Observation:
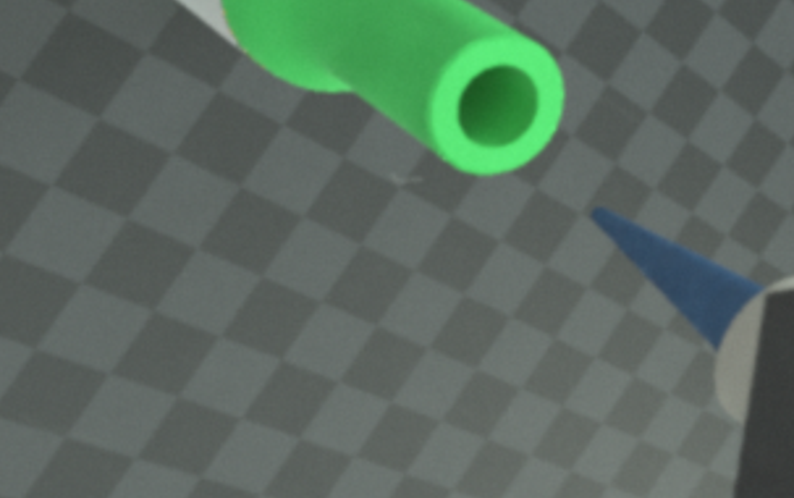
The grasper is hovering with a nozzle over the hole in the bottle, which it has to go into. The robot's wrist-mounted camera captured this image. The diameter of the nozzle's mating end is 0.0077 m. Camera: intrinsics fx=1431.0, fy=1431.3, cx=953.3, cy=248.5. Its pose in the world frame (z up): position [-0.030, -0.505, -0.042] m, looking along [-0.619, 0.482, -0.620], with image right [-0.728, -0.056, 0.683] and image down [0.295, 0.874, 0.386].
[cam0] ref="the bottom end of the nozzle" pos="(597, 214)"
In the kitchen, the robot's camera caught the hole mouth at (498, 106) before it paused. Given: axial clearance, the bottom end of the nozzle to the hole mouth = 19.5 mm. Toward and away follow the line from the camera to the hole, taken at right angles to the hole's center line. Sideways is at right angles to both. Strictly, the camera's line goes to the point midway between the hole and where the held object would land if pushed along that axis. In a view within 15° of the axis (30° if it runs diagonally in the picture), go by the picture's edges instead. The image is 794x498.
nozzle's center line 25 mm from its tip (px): (755, 329)
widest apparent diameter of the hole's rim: 89 px
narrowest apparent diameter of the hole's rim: 76 px
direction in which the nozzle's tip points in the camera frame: [-0.68, -0.40, 0.62]
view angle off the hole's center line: 33.8 degrees
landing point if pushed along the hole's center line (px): (497, 143)
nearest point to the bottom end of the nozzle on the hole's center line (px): (600, 174)
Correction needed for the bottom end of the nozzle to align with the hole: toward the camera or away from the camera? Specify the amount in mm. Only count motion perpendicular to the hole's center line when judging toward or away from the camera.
toward, 2 mm
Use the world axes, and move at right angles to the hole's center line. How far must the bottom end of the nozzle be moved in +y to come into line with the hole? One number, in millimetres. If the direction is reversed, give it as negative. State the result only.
-4
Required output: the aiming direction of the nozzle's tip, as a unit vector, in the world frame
[0.00, -0.02, -1.00]
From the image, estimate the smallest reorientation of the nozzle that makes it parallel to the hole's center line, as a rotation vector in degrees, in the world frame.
[1, 0, 0]
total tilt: 1.0 degrees
